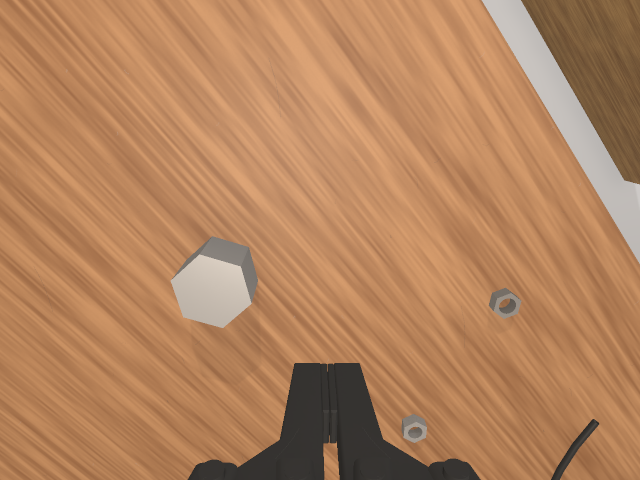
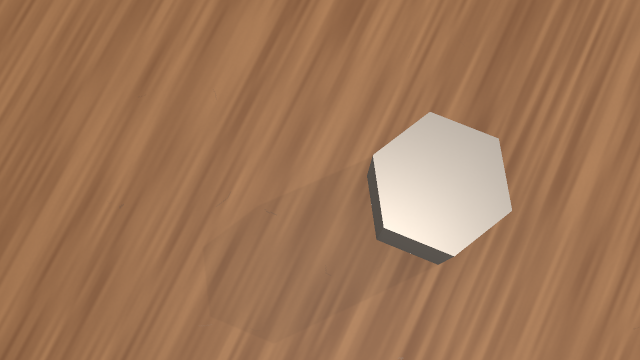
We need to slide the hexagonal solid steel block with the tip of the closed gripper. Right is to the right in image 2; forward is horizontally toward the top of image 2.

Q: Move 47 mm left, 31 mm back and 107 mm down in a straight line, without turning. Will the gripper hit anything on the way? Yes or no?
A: No
